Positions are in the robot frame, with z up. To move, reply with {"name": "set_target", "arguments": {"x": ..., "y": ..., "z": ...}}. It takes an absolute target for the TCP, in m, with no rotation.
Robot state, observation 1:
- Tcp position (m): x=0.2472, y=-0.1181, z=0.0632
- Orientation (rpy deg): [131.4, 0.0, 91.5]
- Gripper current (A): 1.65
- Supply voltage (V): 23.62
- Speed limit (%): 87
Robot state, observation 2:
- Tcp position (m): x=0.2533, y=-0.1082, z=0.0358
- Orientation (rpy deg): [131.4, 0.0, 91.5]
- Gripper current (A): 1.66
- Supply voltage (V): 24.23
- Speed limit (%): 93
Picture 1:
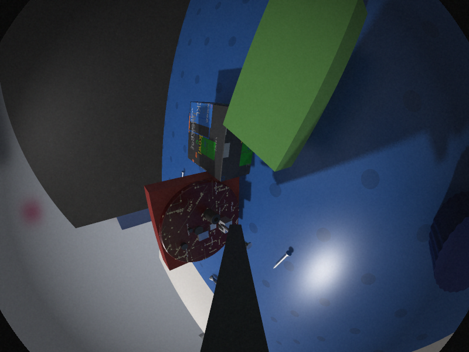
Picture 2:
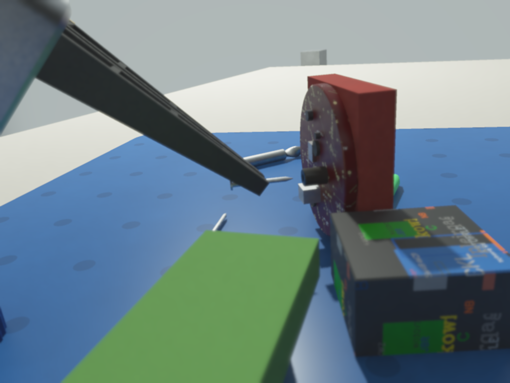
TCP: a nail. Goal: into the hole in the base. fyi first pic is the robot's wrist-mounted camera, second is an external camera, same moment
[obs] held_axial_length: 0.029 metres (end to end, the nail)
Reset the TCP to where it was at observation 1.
{"name": "set_target", "arguments": {"x": 0.2472, "y": -0.1181, "z": 0.0632}}
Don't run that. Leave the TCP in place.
{"name": "set_target", "arguments": {"x": 0.2533, "y": -0.1082, "z": 0.0358}}
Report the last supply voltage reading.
24.23 V
